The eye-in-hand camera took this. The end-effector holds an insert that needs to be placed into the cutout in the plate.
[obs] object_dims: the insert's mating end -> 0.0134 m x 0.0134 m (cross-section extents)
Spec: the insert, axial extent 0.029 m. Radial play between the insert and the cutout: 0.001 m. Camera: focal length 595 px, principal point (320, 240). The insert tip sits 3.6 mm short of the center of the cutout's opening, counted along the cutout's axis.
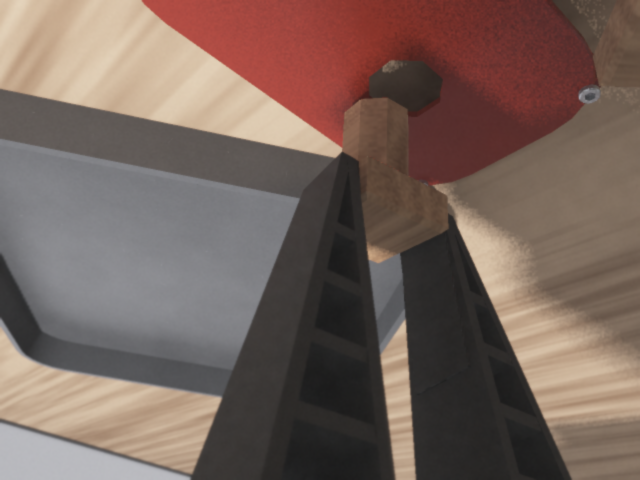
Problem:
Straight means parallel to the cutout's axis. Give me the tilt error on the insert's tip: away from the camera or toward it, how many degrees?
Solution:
Toward the camera, 6.6°
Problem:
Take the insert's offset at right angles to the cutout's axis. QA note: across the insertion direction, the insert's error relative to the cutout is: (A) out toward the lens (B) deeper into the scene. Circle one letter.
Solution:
B
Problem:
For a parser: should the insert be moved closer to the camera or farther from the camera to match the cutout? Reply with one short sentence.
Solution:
It should be moved closer to the camera.
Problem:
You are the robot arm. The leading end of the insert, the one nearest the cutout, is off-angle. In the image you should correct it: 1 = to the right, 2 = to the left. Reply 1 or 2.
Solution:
1
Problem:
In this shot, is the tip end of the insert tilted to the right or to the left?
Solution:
It's tilted to the left.
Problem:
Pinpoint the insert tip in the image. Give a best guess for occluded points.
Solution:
(376, 116)
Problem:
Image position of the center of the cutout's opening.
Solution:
(404, 89)
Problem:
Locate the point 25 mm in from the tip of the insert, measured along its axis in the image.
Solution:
(373, 216)
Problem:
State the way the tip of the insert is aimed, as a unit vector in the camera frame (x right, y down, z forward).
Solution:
[0.07, -0.89, 0.46]
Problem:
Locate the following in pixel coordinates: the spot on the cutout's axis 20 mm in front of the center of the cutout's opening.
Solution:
(401, 160)
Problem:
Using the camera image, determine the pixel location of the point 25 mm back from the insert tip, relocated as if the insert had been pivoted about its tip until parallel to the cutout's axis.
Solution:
(369, 207)
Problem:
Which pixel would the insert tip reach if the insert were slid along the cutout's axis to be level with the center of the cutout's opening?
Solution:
(377, 104)
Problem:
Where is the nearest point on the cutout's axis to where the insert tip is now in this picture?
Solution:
(404, 101)
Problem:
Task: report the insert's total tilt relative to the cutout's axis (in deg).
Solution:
7.0°
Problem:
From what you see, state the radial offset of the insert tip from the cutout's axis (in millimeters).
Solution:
7 mm
